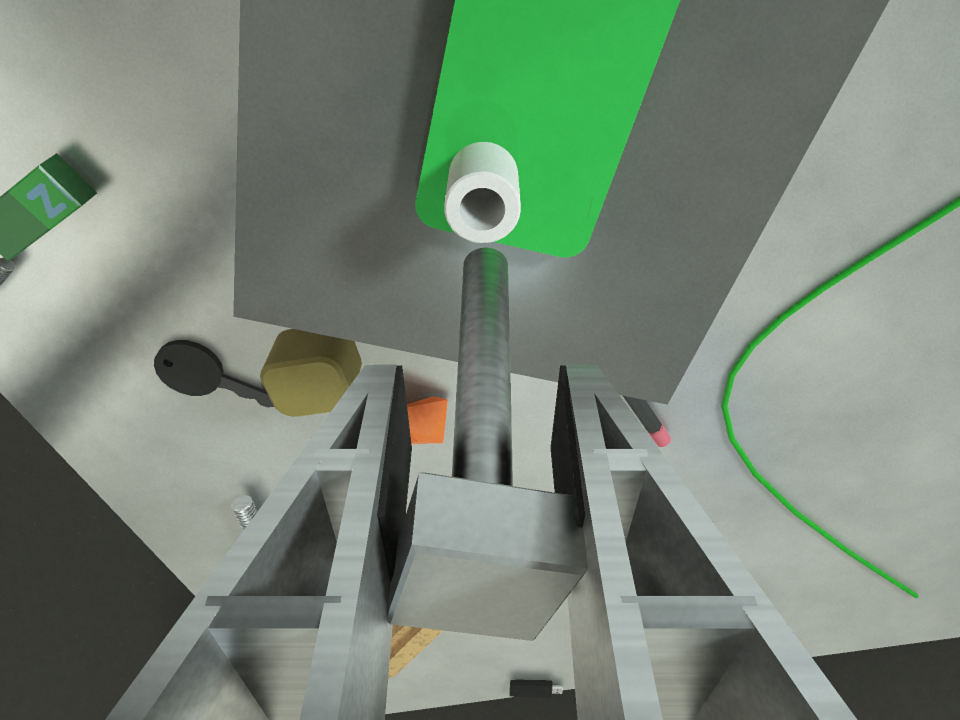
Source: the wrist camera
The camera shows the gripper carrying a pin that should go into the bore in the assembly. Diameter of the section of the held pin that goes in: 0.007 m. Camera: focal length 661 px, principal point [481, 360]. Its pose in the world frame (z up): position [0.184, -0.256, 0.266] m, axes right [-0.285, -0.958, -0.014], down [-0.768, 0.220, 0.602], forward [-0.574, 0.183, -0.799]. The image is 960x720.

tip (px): [485, 266]
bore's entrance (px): [482, 209]
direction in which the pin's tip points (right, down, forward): [0.01, -0.71, 0.70]
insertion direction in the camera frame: [0.01, -0.60, 0.80]
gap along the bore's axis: 21.1 mm
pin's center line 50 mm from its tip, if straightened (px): [481, 517]
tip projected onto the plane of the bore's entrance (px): [486, 209]
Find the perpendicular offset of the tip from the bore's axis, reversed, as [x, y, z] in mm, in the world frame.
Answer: [0.2, 0.7, 0.0]
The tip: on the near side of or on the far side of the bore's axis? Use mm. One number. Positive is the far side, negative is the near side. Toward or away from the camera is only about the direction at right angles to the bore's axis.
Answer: 0.0
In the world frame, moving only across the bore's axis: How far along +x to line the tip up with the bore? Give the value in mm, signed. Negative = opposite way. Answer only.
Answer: 0.2
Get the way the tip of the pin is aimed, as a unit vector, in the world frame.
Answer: [0.14, -0.04, -0.99]
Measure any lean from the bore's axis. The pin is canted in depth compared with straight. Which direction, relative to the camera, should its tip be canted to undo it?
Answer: Away from the camera
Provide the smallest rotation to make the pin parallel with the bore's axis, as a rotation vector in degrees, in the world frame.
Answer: [2, 8, 0]
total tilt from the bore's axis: 8.2°
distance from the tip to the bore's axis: 0.8 mm
